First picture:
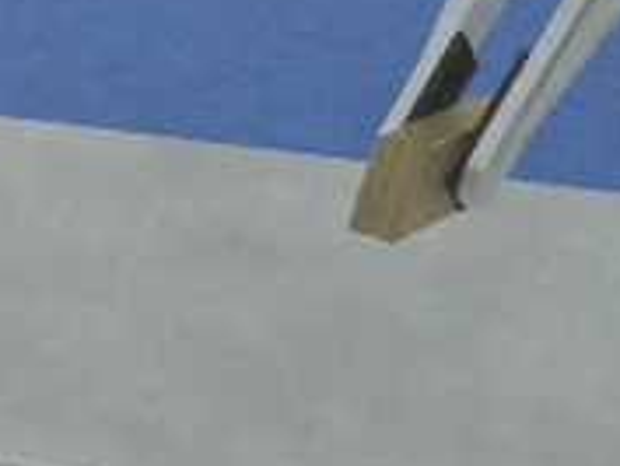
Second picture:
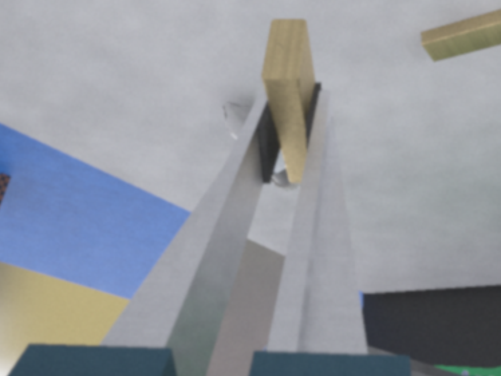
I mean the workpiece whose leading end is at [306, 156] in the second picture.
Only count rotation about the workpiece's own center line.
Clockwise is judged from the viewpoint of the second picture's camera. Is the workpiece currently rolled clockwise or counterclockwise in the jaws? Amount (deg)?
3° clockwise
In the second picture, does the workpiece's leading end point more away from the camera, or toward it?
away
